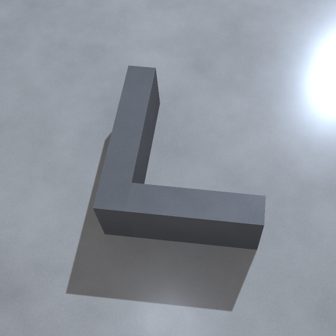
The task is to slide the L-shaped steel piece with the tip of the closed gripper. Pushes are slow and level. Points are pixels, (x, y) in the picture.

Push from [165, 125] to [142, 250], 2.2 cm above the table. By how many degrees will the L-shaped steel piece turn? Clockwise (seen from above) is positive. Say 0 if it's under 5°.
0
